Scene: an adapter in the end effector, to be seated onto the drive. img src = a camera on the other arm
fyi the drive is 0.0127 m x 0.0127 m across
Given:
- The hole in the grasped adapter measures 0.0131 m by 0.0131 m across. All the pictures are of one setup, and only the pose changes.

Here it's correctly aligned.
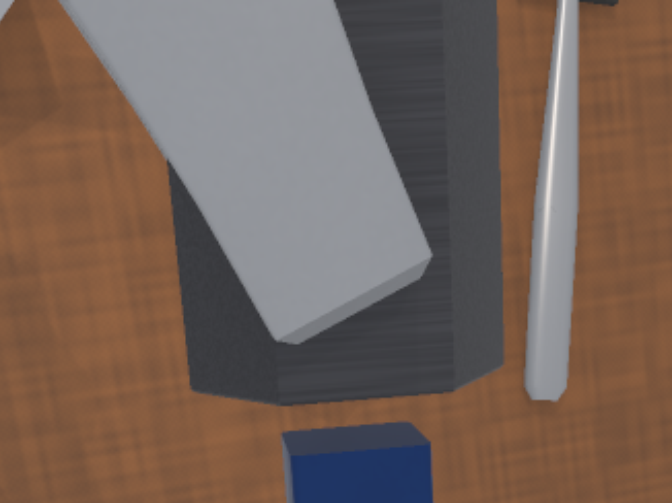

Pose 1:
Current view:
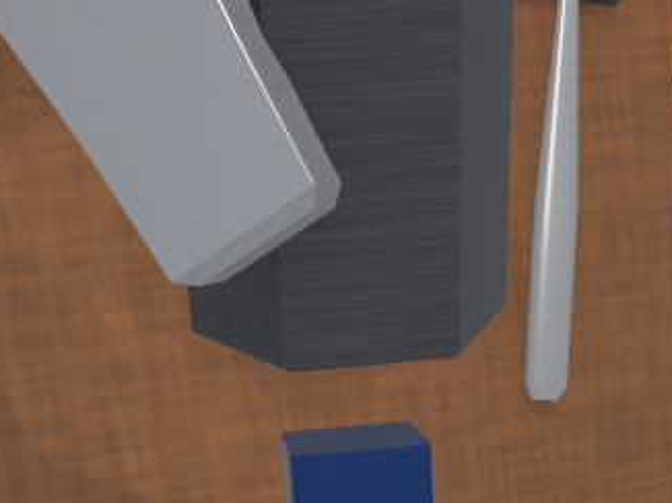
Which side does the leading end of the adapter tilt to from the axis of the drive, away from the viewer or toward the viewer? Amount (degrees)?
away, 12 degrees
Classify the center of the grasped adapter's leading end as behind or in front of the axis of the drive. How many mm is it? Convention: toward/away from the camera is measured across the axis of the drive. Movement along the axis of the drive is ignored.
behind, 2 mm
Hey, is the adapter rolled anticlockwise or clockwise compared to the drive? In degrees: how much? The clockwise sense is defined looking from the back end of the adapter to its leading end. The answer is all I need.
anticlockwise, 1 degree
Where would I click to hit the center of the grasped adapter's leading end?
(351, 320)
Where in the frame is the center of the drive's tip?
(352, 437)

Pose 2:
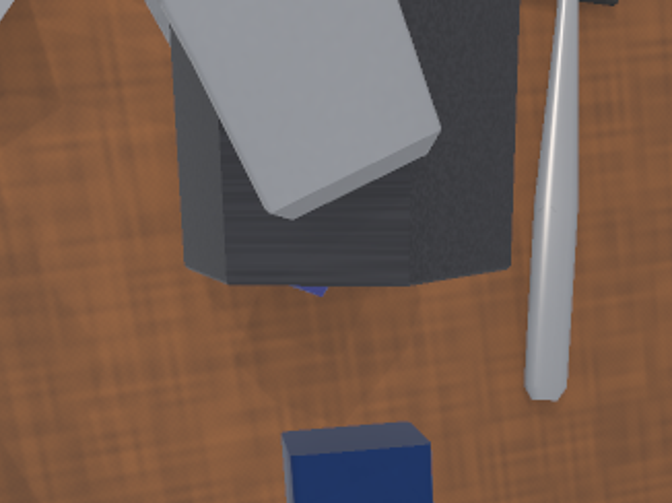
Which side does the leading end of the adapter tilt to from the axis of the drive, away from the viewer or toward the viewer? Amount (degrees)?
away, 3 degrees
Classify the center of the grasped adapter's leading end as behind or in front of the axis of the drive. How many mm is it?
in front, 2 mm
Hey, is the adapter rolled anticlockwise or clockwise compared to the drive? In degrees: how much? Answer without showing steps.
clockwise, 17 degrees
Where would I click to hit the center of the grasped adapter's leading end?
(343, 269)
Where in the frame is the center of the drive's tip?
(352, 437)

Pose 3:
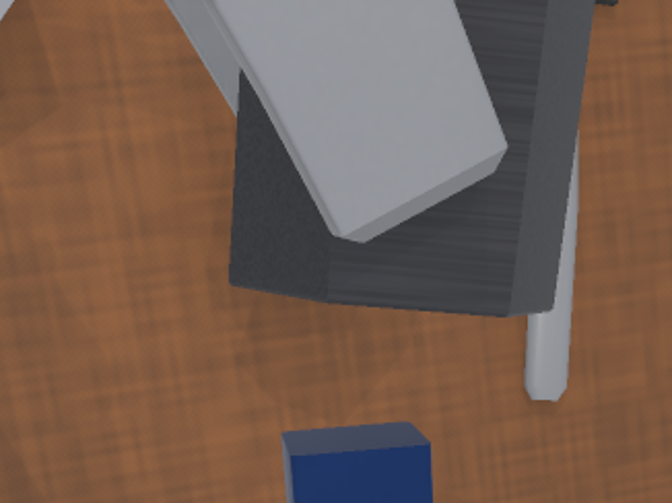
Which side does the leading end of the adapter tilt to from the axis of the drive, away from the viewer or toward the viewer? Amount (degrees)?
toward, 1 degree
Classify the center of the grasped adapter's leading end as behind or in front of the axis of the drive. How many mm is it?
in front, 2 mm
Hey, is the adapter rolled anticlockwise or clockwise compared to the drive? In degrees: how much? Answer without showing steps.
0 degrees
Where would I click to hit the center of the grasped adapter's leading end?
(393, 299)
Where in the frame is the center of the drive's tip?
(352, 437)

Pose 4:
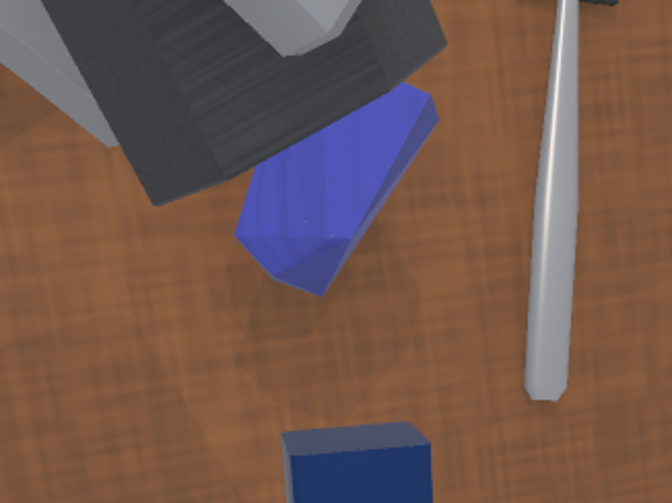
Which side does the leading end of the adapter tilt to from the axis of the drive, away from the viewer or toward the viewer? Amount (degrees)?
away, 8 degrees
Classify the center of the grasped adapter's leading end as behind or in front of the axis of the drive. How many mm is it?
behind, 2 mm
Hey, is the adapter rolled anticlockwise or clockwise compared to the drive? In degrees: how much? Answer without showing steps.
clockwise, 3 degrees
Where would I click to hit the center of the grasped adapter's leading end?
(299, 128)
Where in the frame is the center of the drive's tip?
(352, 437)

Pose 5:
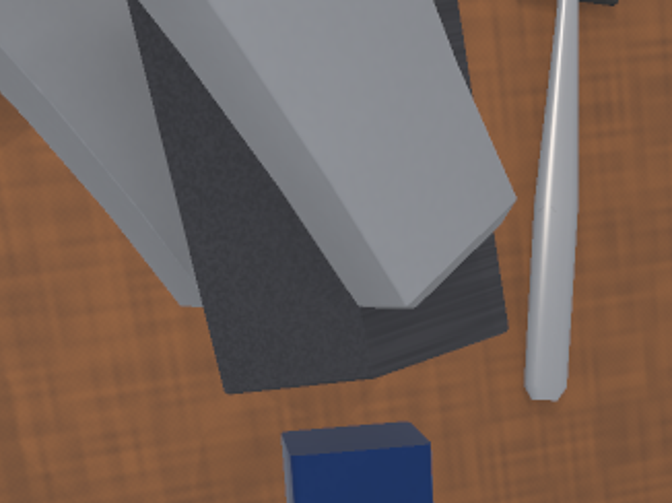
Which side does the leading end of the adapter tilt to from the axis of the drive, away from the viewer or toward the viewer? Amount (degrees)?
away, 3 degrees
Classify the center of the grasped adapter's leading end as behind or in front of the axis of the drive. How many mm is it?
behind, 1 mm
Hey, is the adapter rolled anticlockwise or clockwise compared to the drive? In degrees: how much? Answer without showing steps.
anticlockwise, 27 degrees
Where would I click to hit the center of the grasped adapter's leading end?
(360, 350)
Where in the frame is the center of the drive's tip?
(352, 437)

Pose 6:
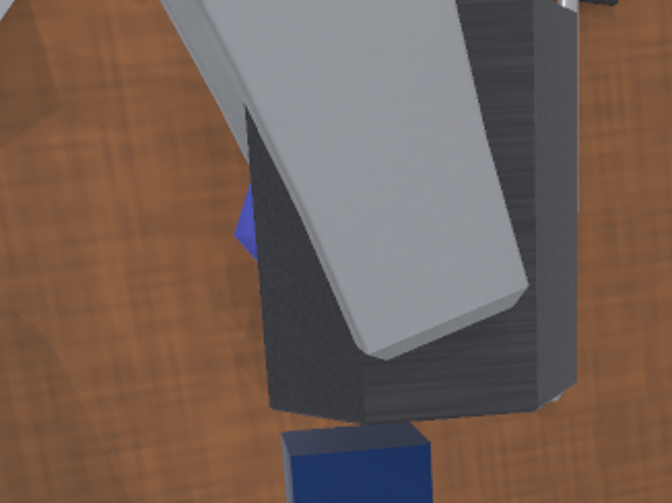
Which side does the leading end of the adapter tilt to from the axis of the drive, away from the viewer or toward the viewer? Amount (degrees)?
0 degrees
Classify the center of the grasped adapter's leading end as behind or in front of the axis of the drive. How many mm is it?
behind, 1 mm
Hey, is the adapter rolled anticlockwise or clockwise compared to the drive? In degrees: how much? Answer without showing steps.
0 degrees
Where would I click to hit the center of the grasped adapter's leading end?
(425, 397)
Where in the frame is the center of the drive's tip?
(352, 437)
